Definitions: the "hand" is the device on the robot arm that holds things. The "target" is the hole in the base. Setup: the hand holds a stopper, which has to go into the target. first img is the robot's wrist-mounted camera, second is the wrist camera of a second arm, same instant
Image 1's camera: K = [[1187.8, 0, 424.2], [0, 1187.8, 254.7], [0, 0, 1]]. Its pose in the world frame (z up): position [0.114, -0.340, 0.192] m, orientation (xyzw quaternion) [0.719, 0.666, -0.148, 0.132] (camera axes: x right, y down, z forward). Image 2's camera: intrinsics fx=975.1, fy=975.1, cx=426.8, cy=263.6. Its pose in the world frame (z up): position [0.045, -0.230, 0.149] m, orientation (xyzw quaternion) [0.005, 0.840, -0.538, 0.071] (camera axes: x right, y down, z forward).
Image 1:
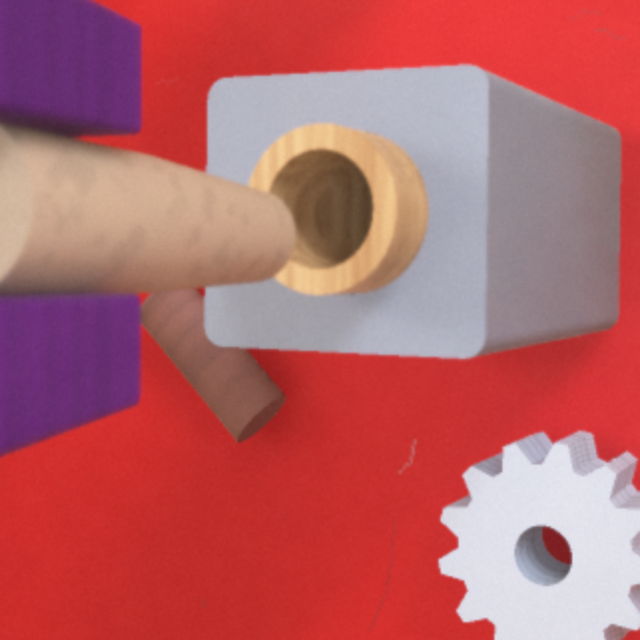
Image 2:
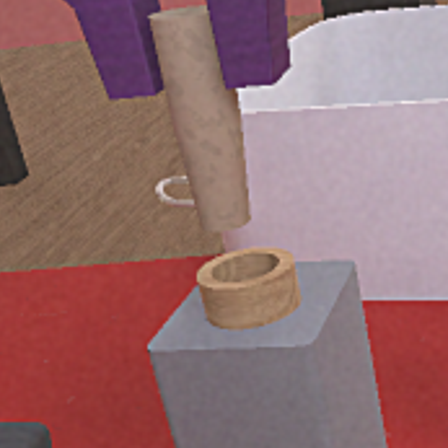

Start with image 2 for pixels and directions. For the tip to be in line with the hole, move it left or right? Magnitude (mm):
right, 1.8 mm
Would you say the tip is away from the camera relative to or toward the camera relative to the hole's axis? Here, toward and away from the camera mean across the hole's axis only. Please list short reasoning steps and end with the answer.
Image 2: tip at [225, 222], hole at [245, 266]
Image 1: tip at [255, 236], hole at [318, 209]
Let g be the gap along the axis, d the offset away from image 2's camera, and s the offset to the right in image 2
s ≈ -1.8 mm
In image 2 it looks 9.5 mm out along the axis: 0.92 g + 0.38 d = 9.5
In image 1 it looks 6.5 mm out along the axis: 0.47 g + 0.77 d + 0.43 s = 6.5
Solving: g = 8.6 mm, d = 4.2 mm
So: away
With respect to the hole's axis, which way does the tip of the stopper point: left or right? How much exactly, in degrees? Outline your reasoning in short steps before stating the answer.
Tip at [225, 222]
30 mm back along its center line: [198, 73]
If it were straight, that would be at [192, 74]
The difference has a component of 6.4 px right
At about 5.45 px/mm, that's 6.4 / 5.45 = 1.2 mm
Its back end leans asin(1.2 / 30) = 2° that way, so its tip points left
So: left, 2°
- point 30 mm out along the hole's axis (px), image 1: [161, 194]
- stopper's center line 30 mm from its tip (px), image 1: [64, 216]
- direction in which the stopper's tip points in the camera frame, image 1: [0.41, 0.04, 0.91]
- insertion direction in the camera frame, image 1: [0.39, 0.01, 0.92]
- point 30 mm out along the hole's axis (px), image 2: [212, 122]
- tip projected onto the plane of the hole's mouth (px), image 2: [234, 261]
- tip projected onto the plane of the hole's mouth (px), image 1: [294, 238]
